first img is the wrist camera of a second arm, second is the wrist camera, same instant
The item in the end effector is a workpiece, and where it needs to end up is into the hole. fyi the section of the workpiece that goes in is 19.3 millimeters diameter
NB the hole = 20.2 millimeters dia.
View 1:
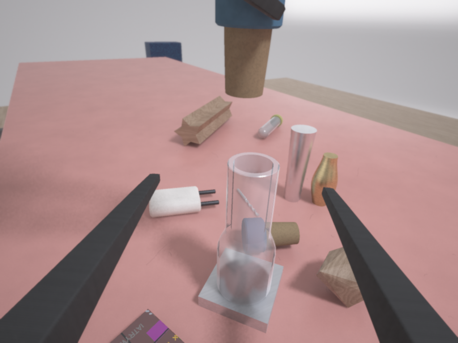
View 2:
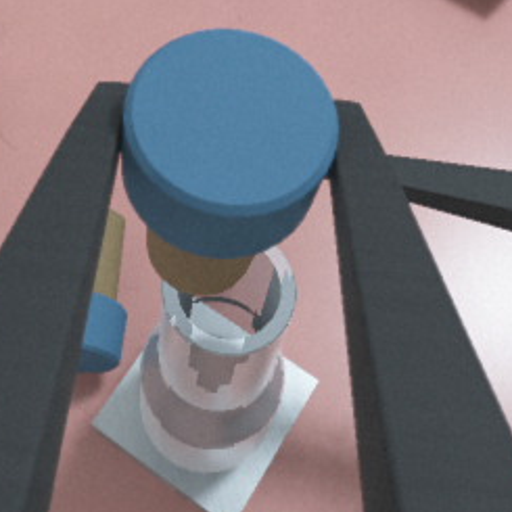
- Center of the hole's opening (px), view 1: (253, 163)
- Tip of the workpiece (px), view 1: (243, 92)
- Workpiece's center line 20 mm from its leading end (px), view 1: (247, 44)
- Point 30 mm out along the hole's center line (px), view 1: (258, 103)
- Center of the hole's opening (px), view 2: (229, 287)
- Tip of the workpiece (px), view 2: (200, 243)
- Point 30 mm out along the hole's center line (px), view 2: (241, 224)
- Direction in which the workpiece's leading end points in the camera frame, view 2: [-0.08, 0.55, 0.83]
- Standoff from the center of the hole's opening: 33.4 mm
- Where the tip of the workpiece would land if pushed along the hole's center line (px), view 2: (192, 312)
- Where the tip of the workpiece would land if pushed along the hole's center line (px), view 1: (240, 157)
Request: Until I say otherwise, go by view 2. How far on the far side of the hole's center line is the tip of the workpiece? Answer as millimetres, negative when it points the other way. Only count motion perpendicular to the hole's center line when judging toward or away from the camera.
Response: -6.0
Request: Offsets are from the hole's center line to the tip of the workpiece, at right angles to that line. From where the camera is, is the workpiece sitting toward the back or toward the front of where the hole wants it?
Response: front
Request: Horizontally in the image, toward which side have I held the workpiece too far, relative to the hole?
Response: The left.
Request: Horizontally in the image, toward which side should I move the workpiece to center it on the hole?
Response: The right.
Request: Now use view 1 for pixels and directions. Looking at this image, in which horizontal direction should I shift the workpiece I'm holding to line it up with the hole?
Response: To the right.
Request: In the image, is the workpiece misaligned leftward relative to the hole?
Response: Yes
